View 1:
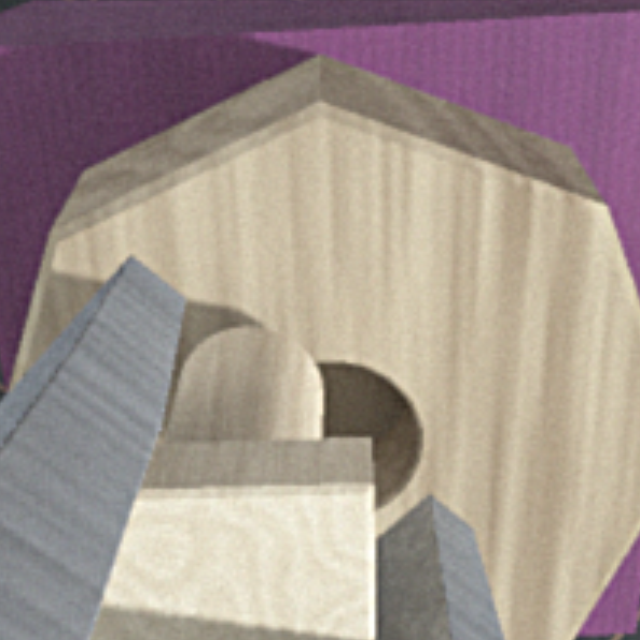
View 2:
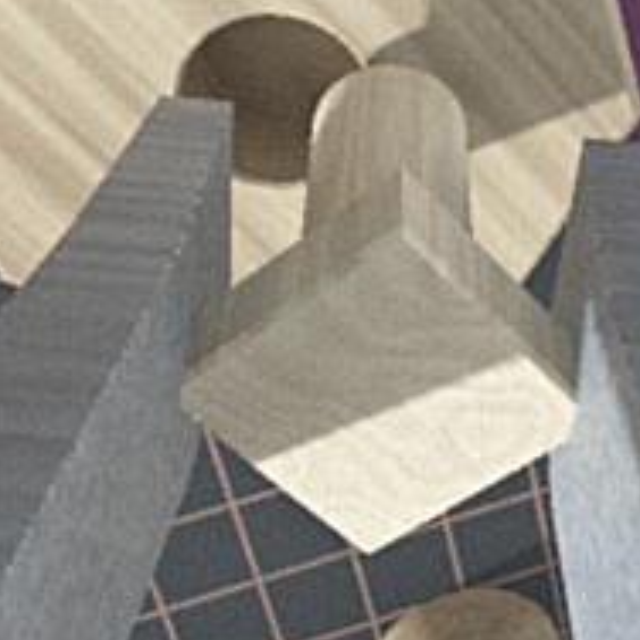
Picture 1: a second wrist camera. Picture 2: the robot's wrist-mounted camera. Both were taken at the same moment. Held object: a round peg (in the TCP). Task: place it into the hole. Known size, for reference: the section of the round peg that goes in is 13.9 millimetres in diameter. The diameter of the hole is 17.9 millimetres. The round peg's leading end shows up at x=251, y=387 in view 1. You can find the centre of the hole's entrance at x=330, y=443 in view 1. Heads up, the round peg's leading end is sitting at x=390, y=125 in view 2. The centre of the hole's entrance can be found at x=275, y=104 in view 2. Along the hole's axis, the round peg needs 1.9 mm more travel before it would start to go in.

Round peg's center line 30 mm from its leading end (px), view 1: x=230, y=556
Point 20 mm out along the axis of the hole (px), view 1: x=331, y=552
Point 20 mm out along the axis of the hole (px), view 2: x=253, y=227
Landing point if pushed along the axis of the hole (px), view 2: x=390, y=114
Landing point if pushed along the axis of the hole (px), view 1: x=252, y=378
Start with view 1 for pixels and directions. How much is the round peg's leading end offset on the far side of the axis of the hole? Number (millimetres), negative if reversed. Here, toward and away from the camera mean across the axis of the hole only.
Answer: -6.9
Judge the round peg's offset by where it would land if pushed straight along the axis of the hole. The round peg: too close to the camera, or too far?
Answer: Too close
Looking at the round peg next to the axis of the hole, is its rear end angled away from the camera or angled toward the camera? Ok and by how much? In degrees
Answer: 0 degrees
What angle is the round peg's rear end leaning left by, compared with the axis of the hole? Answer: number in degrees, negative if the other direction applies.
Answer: 0
